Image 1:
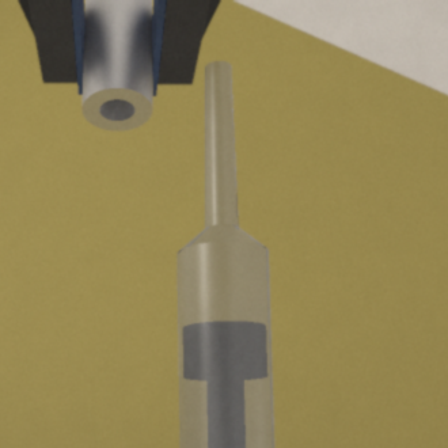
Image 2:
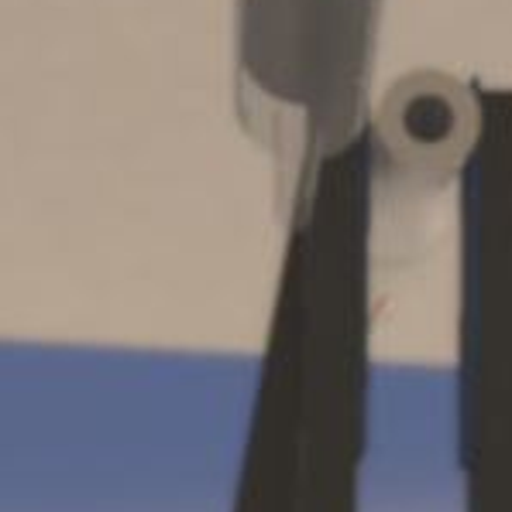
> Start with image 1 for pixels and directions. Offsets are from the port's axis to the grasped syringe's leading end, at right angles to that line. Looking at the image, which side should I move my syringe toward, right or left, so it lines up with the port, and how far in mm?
Left, 13.2 mm
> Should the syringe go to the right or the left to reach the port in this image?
The left
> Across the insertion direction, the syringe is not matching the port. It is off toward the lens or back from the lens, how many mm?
Toward the lens, 8.9 mm.
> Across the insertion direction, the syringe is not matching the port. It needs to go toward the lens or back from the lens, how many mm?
Back from the lens, 8.9 mm.
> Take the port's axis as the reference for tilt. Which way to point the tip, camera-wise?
Away from the camera.
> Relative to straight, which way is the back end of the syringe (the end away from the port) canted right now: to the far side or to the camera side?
Far side
